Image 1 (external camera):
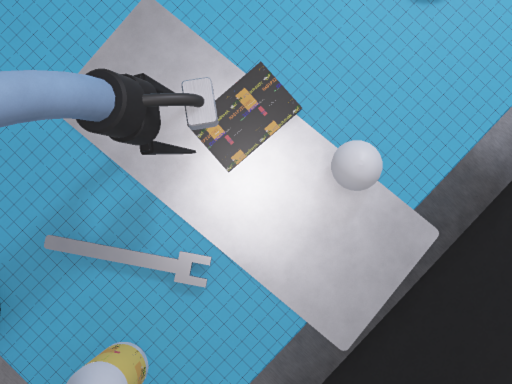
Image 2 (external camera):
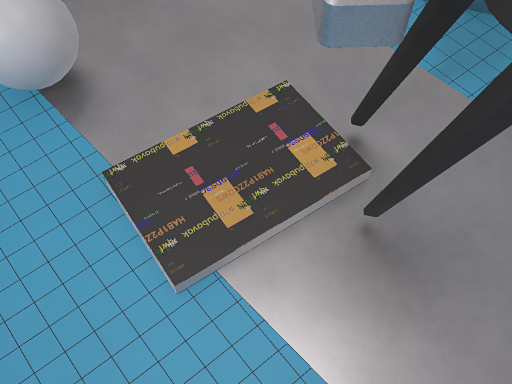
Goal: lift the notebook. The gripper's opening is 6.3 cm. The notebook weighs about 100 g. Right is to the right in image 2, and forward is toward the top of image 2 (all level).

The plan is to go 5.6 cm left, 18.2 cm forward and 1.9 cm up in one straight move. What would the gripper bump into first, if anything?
The notebook
